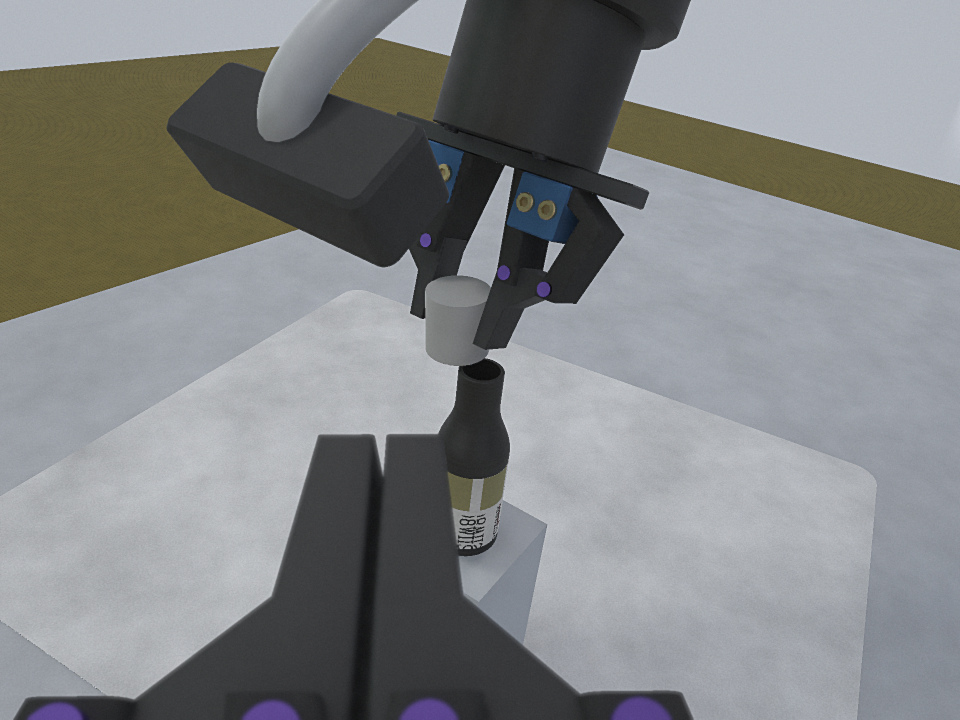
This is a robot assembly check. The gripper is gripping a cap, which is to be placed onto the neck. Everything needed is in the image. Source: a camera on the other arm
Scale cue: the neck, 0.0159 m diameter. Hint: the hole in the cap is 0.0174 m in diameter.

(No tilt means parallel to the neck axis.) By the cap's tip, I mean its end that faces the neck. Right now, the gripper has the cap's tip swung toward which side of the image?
Right
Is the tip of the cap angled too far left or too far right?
Too far right
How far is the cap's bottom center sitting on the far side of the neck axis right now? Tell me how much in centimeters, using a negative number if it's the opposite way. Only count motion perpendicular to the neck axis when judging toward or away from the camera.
1.1
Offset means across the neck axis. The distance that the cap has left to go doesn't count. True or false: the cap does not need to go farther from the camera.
True
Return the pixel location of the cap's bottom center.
(457,348)
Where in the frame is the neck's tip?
(481,369)
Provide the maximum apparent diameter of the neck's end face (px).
46 px
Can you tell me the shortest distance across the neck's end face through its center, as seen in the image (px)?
25 px
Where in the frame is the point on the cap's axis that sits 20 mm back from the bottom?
(458,298)
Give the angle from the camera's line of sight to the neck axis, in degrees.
57 degrees
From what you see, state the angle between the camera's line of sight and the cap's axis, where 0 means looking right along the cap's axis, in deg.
57 degrees
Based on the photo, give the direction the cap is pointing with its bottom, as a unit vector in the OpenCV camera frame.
[-0.04, 0.83, 0.55]
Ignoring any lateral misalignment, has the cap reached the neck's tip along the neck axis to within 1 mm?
yes
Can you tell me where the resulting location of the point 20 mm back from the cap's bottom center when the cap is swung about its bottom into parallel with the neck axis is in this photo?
(462,298)
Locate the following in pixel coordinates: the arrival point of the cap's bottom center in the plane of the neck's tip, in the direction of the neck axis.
(457,350)
